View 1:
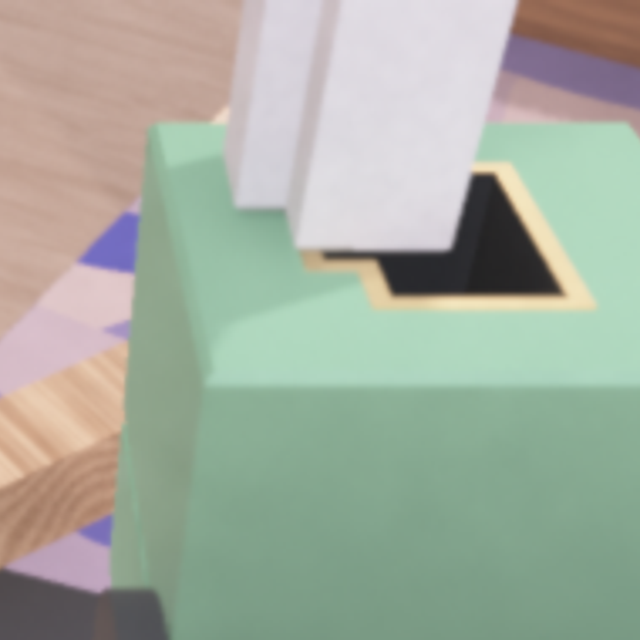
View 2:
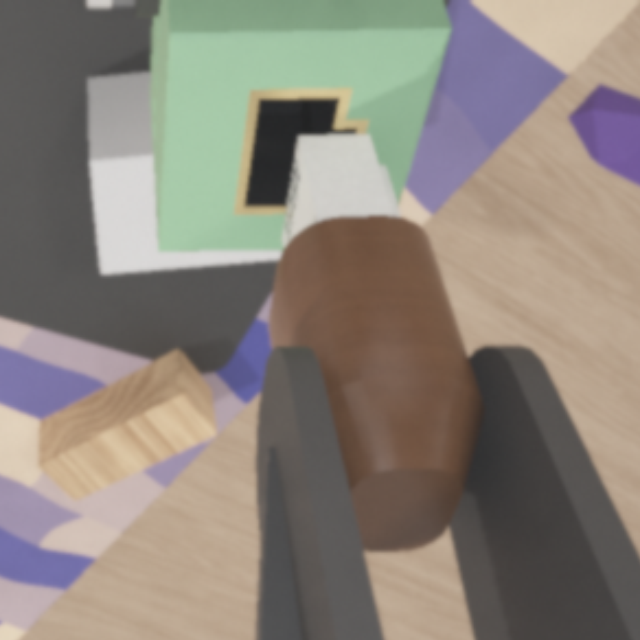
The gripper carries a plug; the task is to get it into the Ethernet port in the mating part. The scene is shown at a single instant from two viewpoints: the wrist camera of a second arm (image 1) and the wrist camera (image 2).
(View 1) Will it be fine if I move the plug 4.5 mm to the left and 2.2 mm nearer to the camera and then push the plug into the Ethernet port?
Not yet. That move goes the wrong way. Tilt the plug's tail end 5 degrees further from the camera, pivoting on its tip. Move the plug 4.5 mm to the right and 2.2 mm nearer to the camera. Then slide it straight in.
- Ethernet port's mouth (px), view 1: [446, 231]
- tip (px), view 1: [349, 184]
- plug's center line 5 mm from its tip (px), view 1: [372, 74]
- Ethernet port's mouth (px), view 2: [289, 155]
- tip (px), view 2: [323, 187]
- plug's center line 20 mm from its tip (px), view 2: [355, 325]
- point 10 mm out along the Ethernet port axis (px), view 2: [301, 226]
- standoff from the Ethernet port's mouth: 0.6 mm
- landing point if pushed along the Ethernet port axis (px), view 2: [322, 183]
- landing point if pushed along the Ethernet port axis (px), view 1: [347, 198]
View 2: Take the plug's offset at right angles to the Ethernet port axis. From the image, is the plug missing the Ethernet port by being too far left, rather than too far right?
No
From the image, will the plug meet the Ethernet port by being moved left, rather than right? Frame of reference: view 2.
Yes
